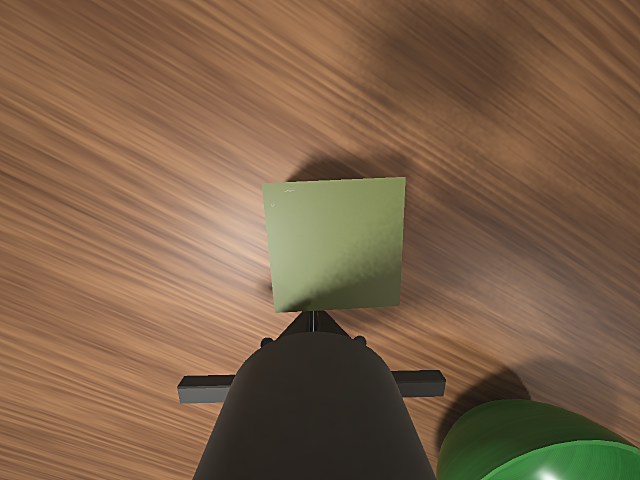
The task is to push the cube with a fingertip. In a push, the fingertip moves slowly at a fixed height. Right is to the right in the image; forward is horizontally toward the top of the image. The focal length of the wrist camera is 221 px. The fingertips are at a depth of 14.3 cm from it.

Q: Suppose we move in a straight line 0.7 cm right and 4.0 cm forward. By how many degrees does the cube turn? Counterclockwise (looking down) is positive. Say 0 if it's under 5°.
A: 0

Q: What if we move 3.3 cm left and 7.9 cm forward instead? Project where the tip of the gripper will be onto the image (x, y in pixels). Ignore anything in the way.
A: [253, 185]
